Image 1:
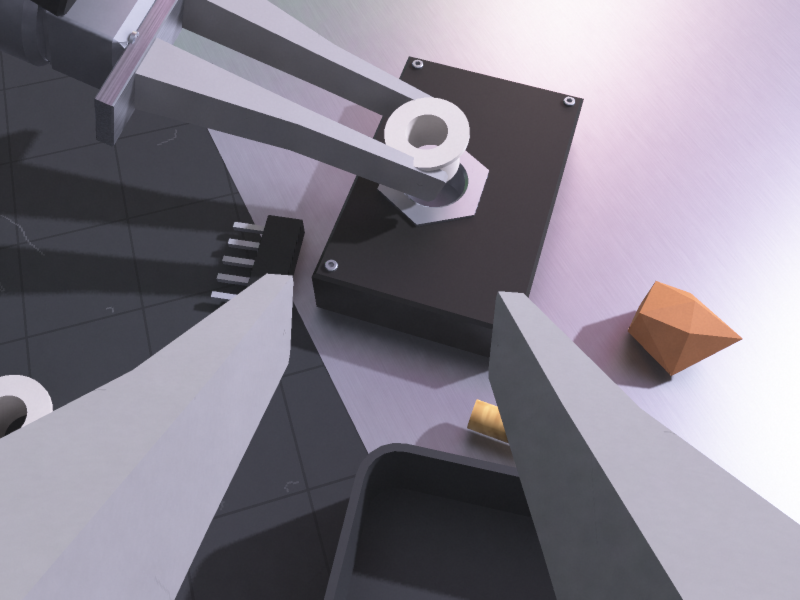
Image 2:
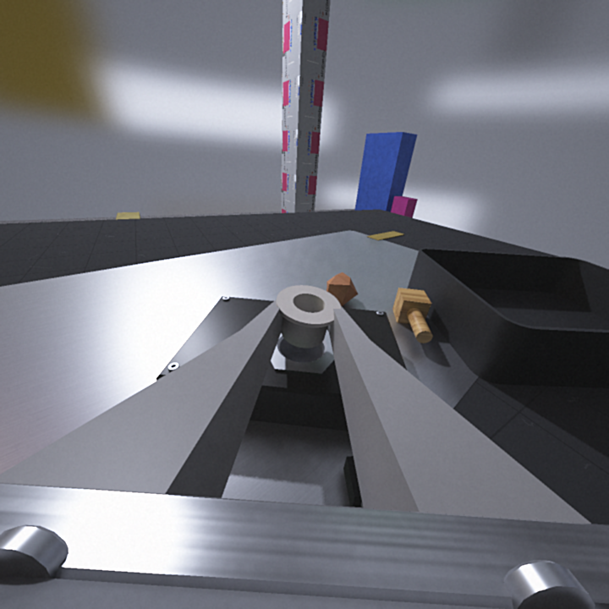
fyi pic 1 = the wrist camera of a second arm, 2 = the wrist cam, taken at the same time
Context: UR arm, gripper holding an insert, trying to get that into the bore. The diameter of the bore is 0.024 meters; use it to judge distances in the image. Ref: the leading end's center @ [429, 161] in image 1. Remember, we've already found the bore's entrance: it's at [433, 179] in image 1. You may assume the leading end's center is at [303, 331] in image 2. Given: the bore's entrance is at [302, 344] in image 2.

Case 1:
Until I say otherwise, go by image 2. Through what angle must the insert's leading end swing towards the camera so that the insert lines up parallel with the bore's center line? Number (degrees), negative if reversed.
+5

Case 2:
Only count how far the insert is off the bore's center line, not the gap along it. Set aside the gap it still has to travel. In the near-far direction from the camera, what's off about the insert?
It's too near the camera.

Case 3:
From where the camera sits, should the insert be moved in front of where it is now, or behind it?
behind

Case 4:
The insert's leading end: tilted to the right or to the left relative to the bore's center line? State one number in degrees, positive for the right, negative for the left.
-6

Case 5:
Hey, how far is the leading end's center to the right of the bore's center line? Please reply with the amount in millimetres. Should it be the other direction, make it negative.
0
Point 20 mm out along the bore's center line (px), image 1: [436, 144]
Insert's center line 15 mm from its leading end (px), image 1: [427, 137]
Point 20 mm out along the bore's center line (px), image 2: [304, 312]
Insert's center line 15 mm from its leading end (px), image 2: [308, 307]
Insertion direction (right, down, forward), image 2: [-0.07, 0.86, 0.51]
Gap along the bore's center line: 10 mm
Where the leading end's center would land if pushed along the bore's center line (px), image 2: [302, 347]
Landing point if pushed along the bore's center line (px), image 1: [428, 178]

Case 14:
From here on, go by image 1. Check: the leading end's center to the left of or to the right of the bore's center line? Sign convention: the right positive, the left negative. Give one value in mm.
-2

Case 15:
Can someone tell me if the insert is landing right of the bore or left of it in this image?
It's landing left of it.
